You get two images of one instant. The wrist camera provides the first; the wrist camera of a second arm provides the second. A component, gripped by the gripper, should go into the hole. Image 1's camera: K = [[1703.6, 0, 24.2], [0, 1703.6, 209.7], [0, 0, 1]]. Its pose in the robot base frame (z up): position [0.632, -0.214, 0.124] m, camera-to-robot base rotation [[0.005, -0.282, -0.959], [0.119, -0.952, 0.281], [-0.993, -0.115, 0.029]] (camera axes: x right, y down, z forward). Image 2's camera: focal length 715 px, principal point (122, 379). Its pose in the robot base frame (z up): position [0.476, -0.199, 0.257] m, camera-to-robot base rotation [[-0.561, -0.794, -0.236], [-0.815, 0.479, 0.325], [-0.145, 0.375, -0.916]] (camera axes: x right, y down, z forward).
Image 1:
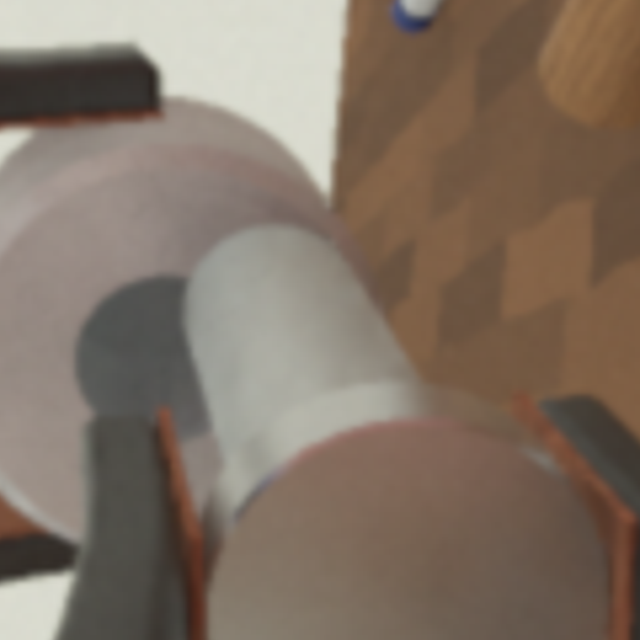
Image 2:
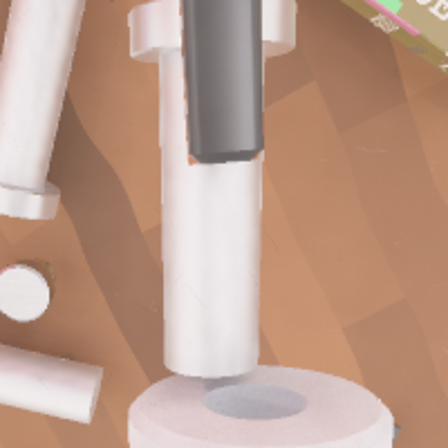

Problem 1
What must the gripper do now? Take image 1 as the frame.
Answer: Move the component 14.7 mm to the left and 4.0 mm away from the viewer. Then slide it straight in.
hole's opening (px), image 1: (164, 361)
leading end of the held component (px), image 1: (271, 309)
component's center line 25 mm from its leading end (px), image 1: (305, 384)
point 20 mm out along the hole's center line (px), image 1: (179, 422)
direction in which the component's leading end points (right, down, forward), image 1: [-0.01, -0.27, 0.96]
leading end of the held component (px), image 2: (211, 362)
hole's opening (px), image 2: (254, 400)
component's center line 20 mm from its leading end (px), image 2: (211, 278)
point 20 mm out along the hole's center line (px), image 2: (256, 311)
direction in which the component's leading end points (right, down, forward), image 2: [0.04, 0.95, 0.31]
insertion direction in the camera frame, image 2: [0.04, 0.95, 0.31]
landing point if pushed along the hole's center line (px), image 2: (211, 383)
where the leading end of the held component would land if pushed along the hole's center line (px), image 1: (265, 296)
